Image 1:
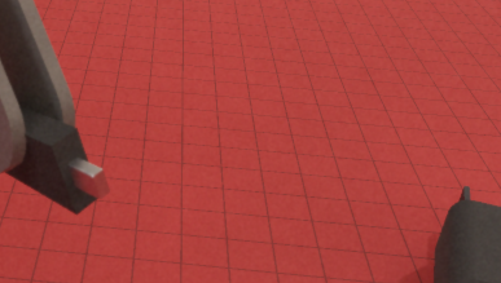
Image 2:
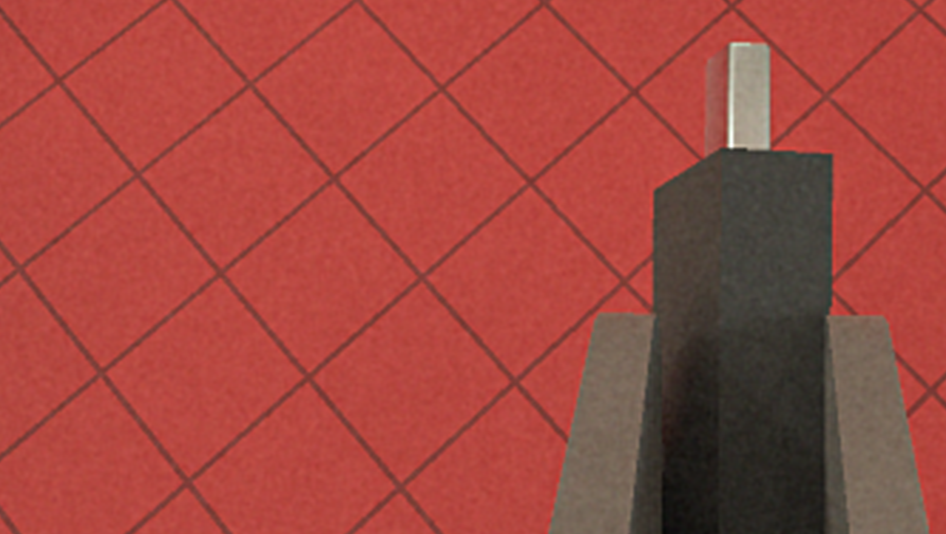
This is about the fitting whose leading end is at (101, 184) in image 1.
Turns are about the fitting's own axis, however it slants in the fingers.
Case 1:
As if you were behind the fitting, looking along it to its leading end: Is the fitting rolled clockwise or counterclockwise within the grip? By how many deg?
16 degrees clockwise
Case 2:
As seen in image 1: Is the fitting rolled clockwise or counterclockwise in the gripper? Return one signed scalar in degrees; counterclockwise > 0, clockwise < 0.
16
